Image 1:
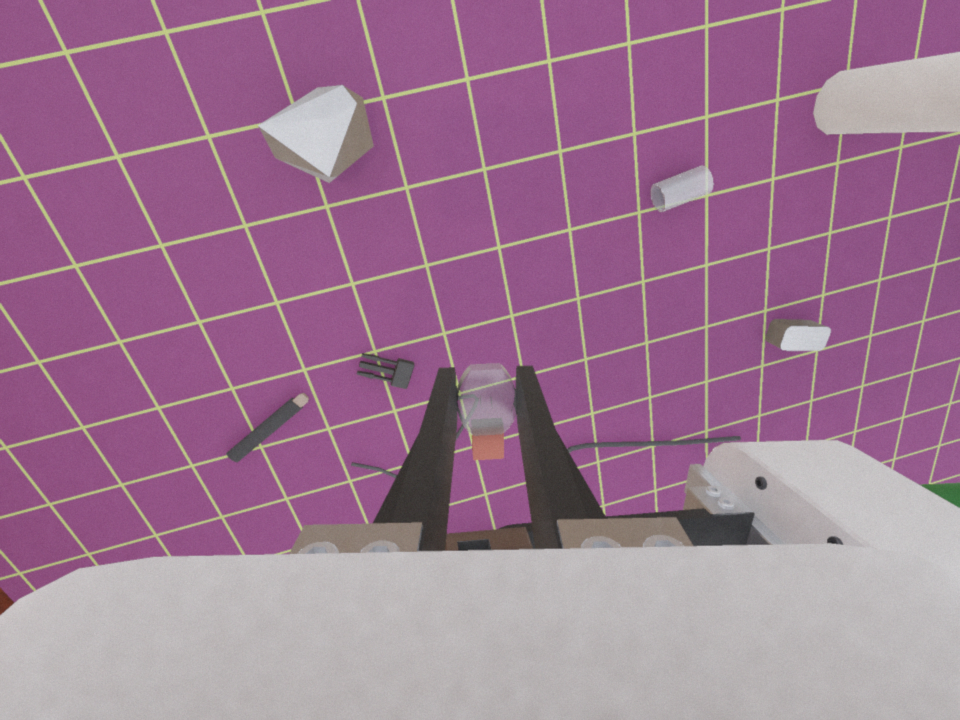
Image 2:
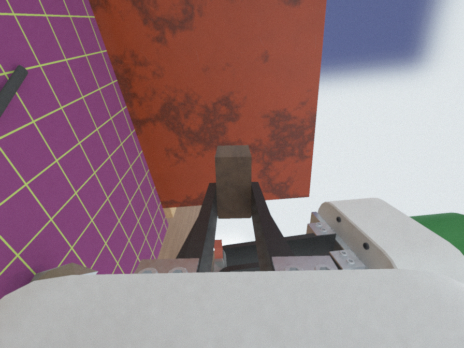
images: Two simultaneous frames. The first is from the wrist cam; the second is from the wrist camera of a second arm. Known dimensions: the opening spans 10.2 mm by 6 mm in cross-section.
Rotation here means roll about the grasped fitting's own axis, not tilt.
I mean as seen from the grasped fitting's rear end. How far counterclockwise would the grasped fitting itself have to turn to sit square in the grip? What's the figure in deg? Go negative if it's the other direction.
-4

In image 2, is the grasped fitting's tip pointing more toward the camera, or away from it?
Toward

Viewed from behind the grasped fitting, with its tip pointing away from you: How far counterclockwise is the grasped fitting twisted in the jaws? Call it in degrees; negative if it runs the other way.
4

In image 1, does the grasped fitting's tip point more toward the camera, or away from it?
Away

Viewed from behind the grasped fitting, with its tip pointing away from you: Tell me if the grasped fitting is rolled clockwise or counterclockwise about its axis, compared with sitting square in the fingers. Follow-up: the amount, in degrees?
Counterclockwise, 4 degrees
